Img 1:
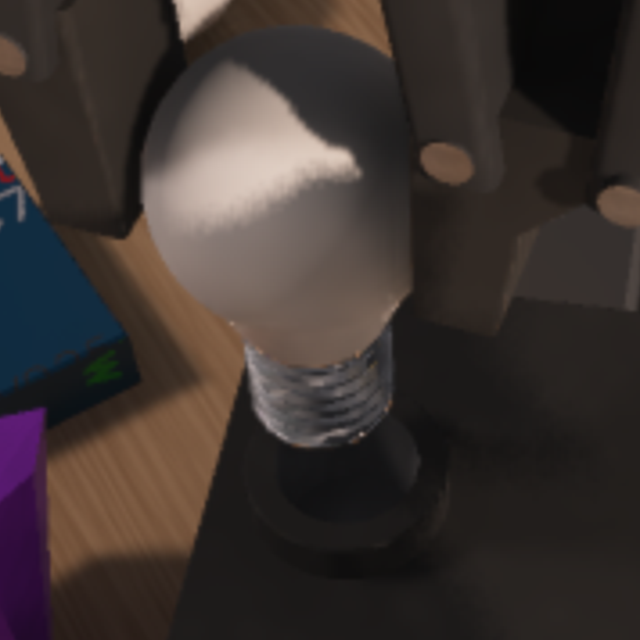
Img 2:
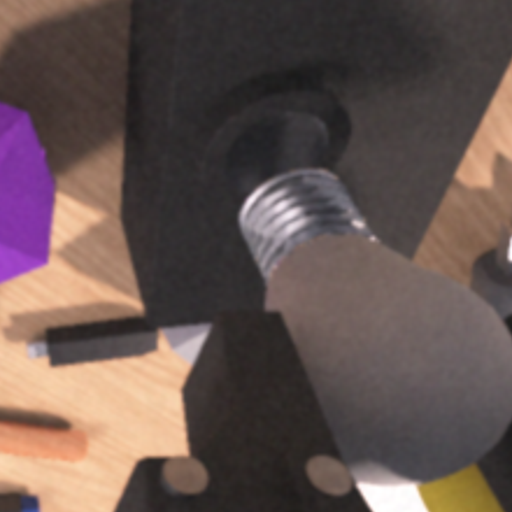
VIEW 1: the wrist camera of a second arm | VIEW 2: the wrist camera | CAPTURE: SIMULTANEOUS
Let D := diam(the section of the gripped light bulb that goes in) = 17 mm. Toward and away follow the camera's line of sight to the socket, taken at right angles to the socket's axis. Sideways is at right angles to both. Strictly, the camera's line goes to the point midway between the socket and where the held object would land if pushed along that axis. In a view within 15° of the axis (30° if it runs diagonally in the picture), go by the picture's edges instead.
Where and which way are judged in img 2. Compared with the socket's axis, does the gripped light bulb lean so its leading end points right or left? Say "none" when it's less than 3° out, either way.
none
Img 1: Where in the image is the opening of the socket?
(346, 462)
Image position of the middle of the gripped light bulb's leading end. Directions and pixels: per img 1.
(324, 394)
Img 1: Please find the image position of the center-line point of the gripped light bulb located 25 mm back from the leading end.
(307, 257)
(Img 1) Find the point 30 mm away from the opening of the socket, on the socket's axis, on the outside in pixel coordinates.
(330, 314)
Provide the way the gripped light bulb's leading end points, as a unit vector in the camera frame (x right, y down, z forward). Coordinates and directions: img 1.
[-0.01, 0.56, 0.83]
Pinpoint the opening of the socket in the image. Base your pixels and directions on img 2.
(275, 155)
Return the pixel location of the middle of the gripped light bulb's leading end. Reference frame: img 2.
(289, 205)
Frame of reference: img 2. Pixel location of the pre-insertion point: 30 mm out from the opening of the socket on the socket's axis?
(334, 268)
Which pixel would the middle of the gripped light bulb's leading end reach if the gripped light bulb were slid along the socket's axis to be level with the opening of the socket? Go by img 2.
(264, 155)
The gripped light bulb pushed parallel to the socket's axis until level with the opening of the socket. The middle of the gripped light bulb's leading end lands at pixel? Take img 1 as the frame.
(331, 459)
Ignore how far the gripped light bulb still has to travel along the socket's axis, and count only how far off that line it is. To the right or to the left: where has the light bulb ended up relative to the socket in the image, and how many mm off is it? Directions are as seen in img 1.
To the left, 2 mm
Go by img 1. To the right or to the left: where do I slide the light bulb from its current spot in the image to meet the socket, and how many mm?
To the right, 2 mm
